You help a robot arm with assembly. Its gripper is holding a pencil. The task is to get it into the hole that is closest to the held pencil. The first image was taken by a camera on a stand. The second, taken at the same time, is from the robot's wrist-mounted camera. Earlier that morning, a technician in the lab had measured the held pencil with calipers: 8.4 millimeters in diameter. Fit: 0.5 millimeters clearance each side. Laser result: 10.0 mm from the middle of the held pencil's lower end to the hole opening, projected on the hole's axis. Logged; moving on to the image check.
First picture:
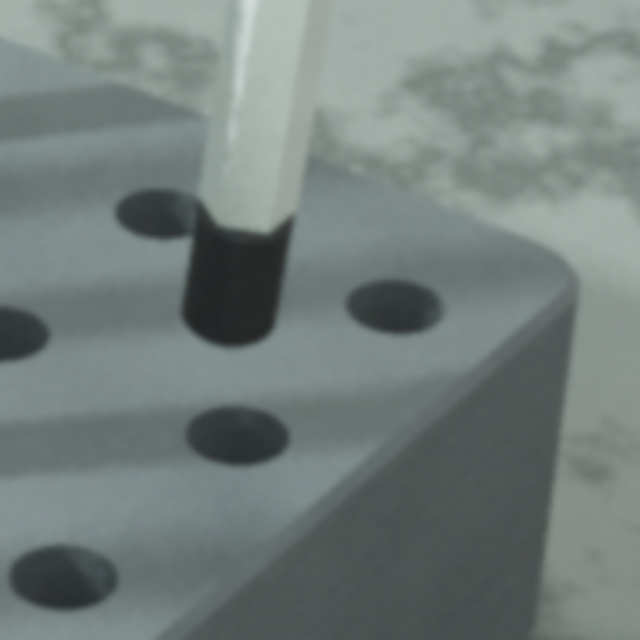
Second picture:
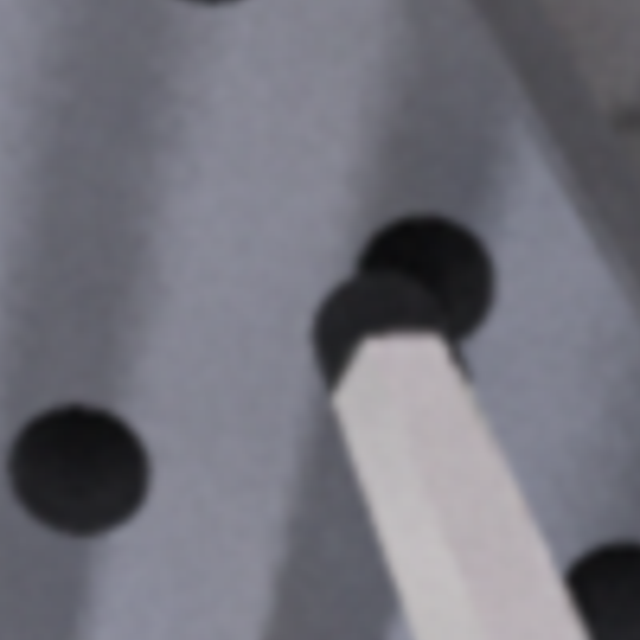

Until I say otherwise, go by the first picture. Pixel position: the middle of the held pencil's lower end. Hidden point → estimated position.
(227, 324)
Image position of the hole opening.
(237, 435)
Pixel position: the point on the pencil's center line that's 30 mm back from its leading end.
(273, 44)
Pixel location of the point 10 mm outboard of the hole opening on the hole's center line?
(243, 341)
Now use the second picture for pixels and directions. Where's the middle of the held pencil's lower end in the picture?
(377, 331)
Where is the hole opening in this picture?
(425, 283)
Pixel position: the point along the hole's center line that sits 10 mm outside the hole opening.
(423, 328)
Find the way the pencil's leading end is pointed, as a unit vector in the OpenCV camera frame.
[-0.27, -0.37, 0.89]
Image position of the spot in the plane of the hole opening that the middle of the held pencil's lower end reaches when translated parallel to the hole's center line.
(381, 285)
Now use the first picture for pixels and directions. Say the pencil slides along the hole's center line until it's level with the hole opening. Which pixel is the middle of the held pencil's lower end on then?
(221, 419)
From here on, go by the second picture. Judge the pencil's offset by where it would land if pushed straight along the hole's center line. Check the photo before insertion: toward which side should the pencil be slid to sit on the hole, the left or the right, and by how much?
The right, 2.8 mm
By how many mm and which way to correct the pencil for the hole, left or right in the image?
2.8 mm right
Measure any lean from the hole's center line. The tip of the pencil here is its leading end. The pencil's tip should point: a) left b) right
b
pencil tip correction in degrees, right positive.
8
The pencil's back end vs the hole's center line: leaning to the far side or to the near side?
near side
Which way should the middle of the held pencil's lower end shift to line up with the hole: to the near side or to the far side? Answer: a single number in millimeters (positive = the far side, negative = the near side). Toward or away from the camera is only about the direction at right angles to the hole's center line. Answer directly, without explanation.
-0.4
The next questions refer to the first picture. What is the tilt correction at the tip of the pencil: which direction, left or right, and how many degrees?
Right, 5°
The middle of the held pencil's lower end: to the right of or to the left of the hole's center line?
left
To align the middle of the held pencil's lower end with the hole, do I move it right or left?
right
